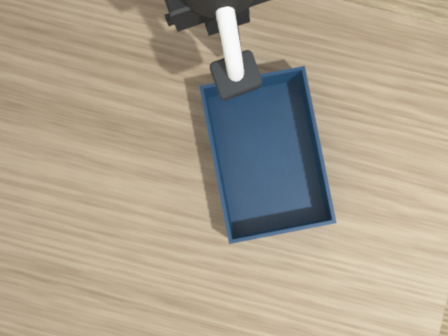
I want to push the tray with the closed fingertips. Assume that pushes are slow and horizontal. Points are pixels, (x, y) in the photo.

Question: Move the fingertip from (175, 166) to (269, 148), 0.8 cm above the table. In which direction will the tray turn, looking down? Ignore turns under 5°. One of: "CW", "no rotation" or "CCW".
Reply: CW
